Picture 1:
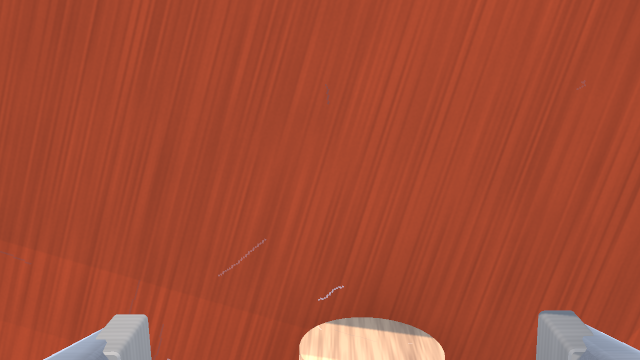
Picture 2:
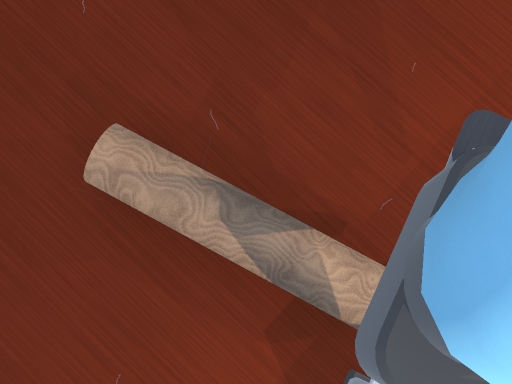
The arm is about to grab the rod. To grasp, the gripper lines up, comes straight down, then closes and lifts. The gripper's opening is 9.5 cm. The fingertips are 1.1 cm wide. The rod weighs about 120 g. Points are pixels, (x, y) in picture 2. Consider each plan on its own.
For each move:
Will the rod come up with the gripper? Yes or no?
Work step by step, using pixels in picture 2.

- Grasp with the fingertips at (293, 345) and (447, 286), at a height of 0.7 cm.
Way in: clear.
The fingers overlap it by 3.0 cm from their tips.
They only catch its edge, so the first finger pushes it aside.
Answer: No

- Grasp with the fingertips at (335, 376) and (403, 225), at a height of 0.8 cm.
Way in: clear.
The fingers overlap it by 3.0 cm from their tips.
Width at the pads: 3.7 cm
Once gripped, the pads press on it head-on.
Weight: about 120 g
Center of mass: (236, 225), 8.7 cm horizontally from the middle of where it's gripped
The pads can hold that.
Answer: Yes

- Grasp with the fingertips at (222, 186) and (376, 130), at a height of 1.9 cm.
Way in: a finger hits the rod at (210, 196).
Answer: No

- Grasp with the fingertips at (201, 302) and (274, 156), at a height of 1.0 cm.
Way in: clear.
The fingers overlap it by 2.8 cm from their tips.
Width at the pads: 3.8 cm
Once gripped, the pads press on it head-on.
Weight: about 120 g
Center of mass: (236, 225), 0.1 cm horizontally from the middle of where it's gripped
The pads can hold that.
Answer: Yes

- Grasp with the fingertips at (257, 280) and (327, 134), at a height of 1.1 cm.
Way in: clear.
The fingers overlap it by 2.7 cm from their tips.
Width at the pads: 3.7 cm
Once gripped, the pads press on it head-on.
Weight: about 120 g
Center of mass: (236, 225), 2.4 cm horizontally from the middle of where it's gripped
The pads can hold that.
Answer: Yes
